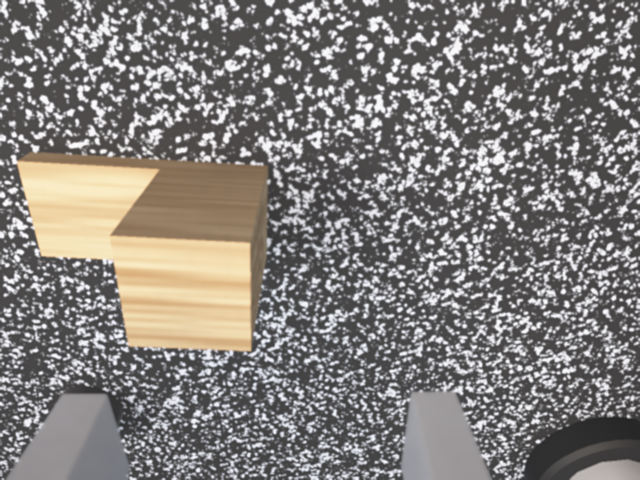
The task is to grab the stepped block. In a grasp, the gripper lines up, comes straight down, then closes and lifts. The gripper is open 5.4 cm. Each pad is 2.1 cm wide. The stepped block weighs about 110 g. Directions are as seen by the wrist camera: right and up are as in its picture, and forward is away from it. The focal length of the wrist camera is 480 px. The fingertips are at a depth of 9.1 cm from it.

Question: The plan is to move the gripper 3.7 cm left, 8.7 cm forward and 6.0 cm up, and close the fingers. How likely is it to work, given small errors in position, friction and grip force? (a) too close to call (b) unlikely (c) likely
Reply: a

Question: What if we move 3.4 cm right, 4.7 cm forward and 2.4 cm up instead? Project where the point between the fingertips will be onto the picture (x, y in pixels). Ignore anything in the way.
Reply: (401, 284)

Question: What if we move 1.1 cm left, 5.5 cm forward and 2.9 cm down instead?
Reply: (248, 455)

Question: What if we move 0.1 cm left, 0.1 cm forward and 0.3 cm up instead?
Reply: (258, 413)

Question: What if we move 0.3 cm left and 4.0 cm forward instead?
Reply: (267, 373)

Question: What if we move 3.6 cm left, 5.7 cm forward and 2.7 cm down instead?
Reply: (167, 447)

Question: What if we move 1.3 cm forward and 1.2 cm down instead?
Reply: (269, 463)

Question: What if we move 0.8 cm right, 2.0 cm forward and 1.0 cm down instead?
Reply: (308, 439)
